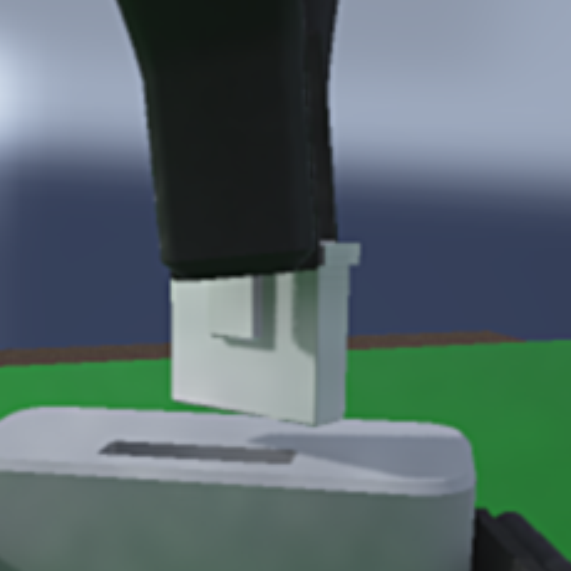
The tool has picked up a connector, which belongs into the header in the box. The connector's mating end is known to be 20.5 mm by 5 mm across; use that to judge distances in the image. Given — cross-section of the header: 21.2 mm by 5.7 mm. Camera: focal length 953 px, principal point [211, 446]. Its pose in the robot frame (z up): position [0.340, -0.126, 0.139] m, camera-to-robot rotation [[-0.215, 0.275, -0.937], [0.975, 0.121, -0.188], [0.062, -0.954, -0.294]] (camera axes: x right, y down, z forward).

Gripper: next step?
Swing the connector's rear end 2.2 degrees toward the camera, pivoting on its leading end. Roll it 31.6 degrees counterclockwise, as seen from its rear end. Move the connector 6.1 mm left. Then guide it straight in.
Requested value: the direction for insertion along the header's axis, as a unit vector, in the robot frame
[0.01, 0.07, -1.00]
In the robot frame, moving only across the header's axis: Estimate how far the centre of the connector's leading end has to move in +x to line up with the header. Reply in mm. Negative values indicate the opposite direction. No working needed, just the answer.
1.2
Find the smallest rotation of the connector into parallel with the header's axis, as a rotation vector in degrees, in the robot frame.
[0, 2, 0]
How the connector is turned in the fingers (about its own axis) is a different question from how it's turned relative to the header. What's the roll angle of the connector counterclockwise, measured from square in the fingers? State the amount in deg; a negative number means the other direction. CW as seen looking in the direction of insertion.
-31.5
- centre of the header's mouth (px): [197, 452]
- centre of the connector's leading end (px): [254, 410]
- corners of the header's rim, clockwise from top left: [95, 454], [112, 440], [298, 450], [291, 464]
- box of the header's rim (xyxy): [95, 440, 298, 464]
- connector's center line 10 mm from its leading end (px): [255, 316]
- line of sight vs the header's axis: 74.1 degrees
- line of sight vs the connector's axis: 78.9 degrees
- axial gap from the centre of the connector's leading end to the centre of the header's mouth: 4.6 mm
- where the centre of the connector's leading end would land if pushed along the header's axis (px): [253, 452]
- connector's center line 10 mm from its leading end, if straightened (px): [254, 316]
